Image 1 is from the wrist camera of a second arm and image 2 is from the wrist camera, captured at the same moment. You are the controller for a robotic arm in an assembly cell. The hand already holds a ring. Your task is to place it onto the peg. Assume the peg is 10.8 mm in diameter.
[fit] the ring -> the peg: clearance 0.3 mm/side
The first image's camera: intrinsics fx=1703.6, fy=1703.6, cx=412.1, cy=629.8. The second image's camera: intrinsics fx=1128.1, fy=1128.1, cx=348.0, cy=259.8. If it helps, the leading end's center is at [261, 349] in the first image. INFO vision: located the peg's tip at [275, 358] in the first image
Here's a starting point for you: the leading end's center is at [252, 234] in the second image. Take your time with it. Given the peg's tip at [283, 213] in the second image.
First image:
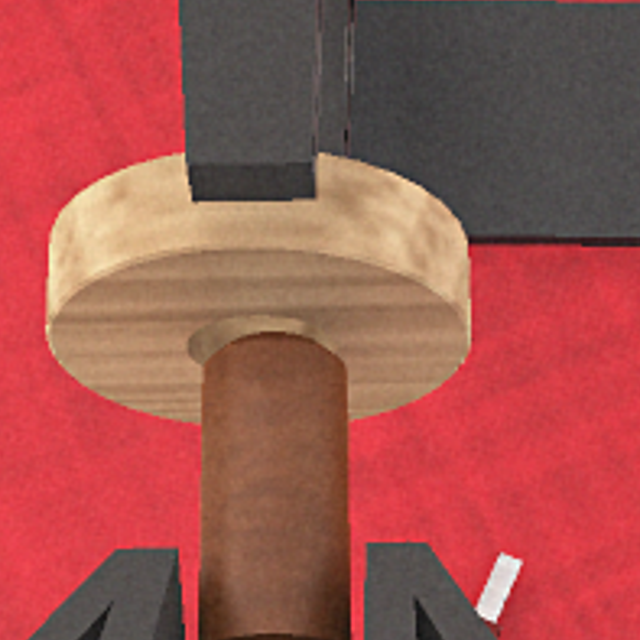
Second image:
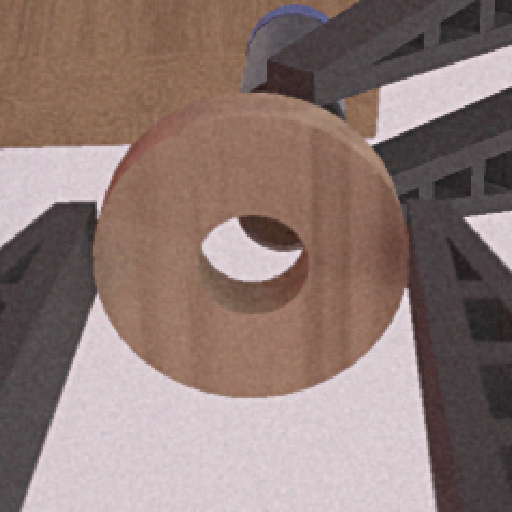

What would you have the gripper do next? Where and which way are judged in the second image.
Tilt the ring's tail end 4 deg left, pivoting on its leading end. Shift the ring 3.1 mm right and 1.7 mm closer to the camera. Then push it straight on.
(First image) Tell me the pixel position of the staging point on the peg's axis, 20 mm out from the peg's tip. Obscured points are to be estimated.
[275, 132]
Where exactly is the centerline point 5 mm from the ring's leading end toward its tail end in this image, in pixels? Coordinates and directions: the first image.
[261, 290]
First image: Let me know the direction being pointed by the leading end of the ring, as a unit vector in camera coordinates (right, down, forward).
[0.03, 0.96, -0.27]
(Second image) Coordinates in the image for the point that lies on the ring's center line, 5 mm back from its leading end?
[253, 254]
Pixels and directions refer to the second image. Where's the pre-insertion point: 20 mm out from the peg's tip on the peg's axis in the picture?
[276, 300]
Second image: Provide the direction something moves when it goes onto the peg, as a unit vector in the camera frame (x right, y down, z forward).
[-0.02, -0.45, 0.89]
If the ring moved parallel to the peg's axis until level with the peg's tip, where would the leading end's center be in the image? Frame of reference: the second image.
[254, 224]
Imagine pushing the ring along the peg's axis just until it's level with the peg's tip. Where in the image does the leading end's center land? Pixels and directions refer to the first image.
[261, 379]
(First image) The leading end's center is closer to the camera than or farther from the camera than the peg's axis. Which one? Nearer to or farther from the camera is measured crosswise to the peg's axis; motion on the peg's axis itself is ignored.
farther
